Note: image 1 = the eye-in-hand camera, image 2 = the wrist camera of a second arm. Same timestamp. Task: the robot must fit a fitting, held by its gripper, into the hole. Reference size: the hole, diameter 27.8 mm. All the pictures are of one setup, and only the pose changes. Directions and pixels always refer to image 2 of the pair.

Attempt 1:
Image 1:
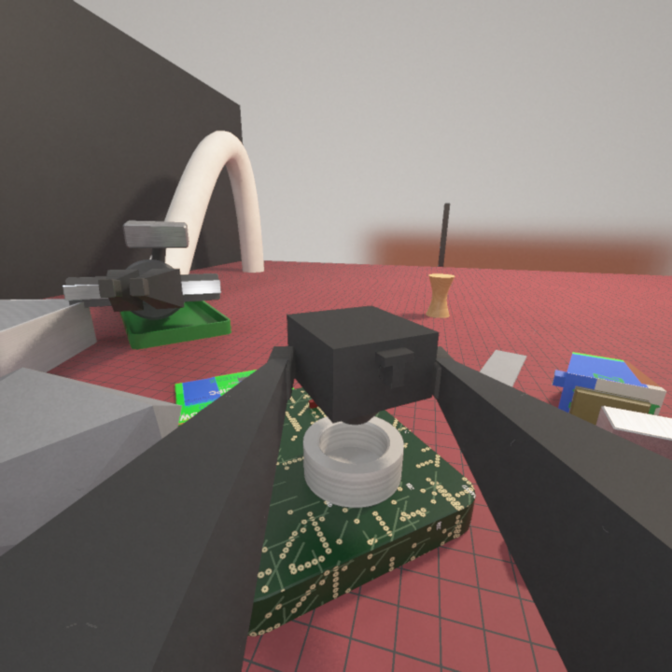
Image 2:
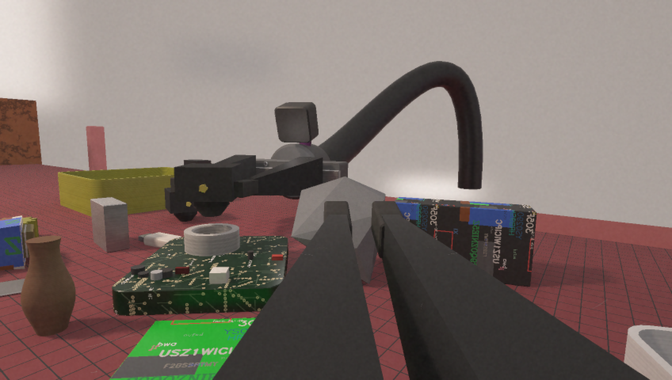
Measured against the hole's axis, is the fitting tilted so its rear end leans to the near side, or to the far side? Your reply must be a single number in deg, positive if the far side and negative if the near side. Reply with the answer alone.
0
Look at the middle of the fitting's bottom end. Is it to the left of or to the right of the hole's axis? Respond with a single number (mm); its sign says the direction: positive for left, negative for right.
0
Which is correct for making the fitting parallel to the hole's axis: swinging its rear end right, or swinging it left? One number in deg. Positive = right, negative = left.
0
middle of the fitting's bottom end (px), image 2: (211, 215)
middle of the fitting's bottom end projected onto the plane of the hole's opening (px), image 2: (212, 229)
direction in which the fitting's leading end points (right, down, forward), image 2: [-0.01, 0.99, 0.13]

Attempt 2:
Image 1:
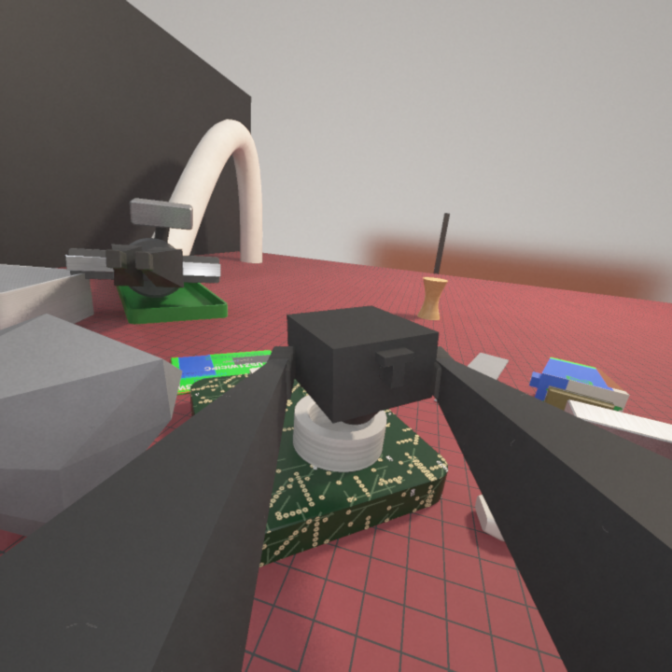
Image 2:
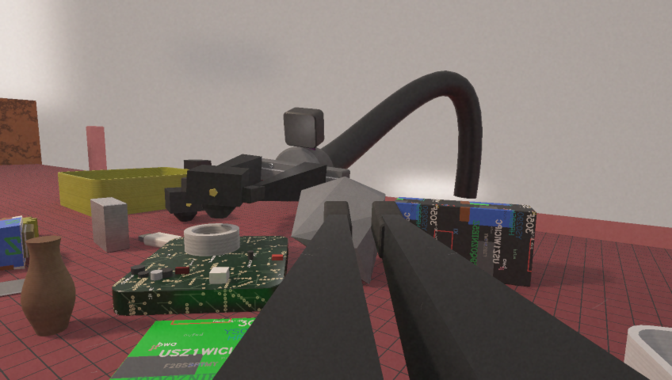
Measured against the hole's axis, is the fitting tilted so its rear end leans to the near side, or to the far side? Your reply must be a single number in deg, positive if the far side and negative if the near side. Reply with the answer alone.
-3
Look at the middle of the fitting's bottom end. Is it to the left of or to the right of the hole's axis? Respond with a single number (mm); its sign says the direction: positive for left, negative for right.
-5
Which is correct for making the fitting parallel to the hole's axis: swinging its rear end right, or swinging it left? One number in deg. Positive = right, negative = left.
-4
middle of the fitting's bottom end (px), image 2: (218, 216)
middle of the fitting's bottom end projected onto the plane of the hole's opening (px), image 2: (218, 225)
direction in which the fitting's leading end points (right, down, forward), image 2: [-0.09, 0.98, 0.16]
